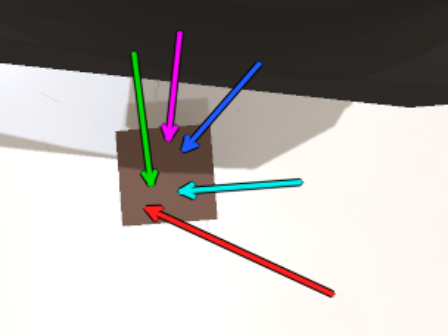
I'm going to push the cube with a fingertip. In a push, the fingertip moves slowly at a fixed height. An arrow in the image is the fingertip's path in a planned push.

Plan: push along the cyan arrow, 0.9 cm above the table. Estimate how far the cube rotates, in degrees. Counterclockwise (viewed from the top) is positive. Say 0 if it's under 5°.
-22
